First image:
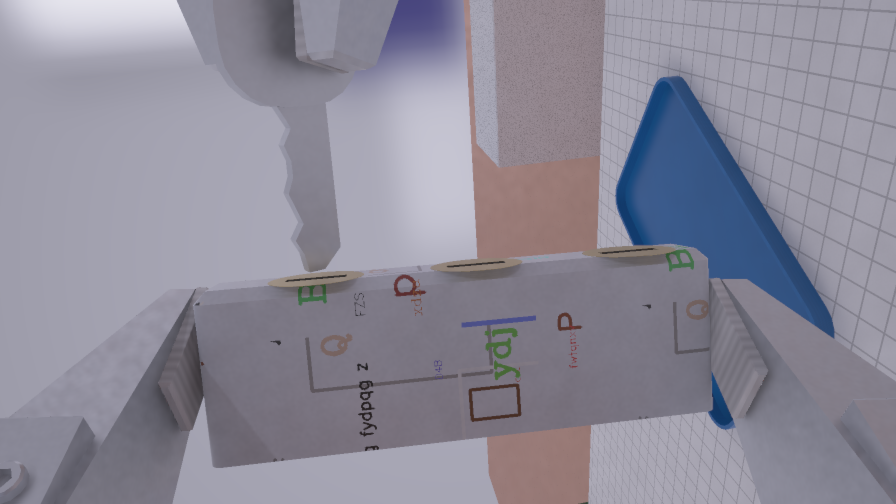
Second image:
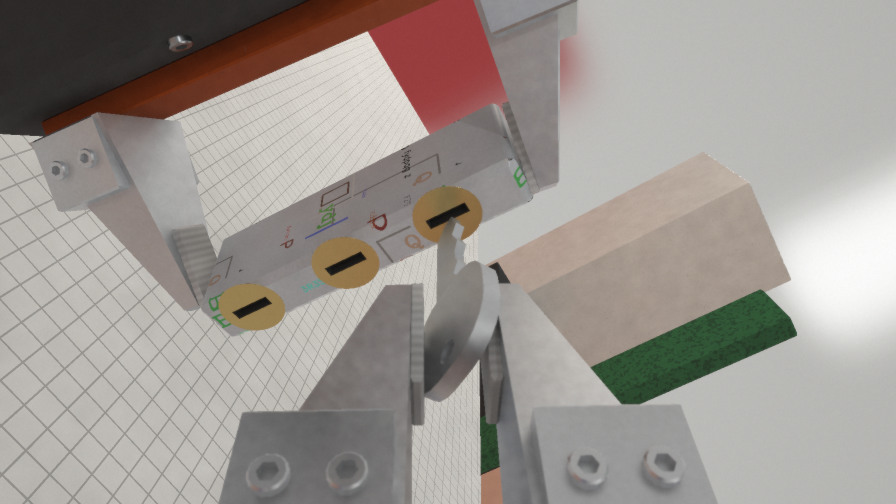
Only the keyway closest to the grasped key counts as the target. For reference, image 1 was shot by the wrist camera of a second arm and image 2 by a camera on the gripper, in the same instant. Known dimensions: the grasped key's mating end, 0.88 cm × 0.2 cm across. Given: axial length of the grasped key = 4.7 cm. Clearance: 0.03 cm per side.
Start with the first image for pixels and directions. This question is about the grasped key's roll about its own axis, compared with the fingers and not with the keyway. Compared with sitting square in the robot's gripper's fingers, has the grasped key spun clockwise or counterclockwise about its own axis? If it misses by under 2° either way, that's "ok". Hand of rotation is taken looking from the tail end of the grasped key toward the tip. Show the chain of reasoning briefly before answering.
Across its tip, its midline runs from (307, 271) to (322, 267)
Square in the fingers, that would run from (310, 271) to (319, 267)
So it's rolled about 30° clockwise
Final answer: Clockwise

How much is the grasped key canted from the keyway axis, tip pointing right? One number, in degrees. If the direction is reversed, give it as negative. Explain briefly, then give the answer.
Tip at (314, 269)
30 mm back along its center line: (291, 72)
If it were straight, that would be at (296, 75)
The difference has a component of 3.8 px left
At about 6.86 px/mm, that's 3.8 / 6.86 = 0.6 mm
Its tail end leans asin(0.6 / 30) = 1° that way, so its tip points right
Final answer: 1

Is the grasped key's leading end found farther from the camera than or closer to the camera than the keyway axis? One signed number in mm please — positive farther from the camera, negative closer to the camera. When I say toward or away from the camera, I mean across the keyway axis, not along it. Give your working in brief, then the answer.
The first image: tip at (314, 269), keyway at (316, 278)
The second image: tip at (452, 223), keyway at (447, 215)
Let g be the gap along the axis, d the offset away from the first image's camera, and s the offset to the right in the first image
s ≈ -0.1 mm
In the first image it looks 1.4 mm out along the axis: 0.99 g + 0.13 d = 1.4
In the second image it looks 1.7 mm out along the axis: 0.59 g + 0.72 d + 0.37 s = 1.7
Solving: g = 1.2 mm, d = 1.4 mm
Final answer: 1.4

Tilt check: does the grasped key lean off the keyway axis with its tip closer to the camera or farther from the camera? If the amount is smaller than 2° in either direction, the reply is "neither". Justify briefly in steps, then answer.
If it were straight, the grasped key would be seen about 83° from end-on
It's seen about 74° from end-on
Its tail end leans 83 - 74 = 9° closer to the camera, so its tip points farther from the camera
Final answer: Farther

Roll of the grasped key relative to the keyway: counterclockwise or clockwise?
Counterclockwise
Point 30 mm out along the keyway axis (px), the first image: (297, 82)
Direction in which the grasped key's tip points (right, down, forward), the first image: [0.06, 0.96, 0.26]
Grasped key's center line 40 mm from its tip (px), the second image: (455, 346)
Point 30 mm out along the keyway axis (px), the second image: (461, 316)
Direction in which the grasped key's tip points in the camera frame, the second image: [-0.01, -0.51, 0.86]
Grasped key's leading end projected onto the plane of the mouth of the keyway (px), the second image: (451, 219)
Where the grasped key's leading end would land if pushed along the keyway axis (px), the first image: (315, 277)

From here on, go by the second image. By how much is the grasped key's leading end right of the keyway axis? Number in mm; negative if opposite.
0.7

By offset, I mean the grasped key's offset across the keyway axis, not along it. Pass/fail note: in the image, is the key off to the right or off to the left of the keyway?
Off to the right
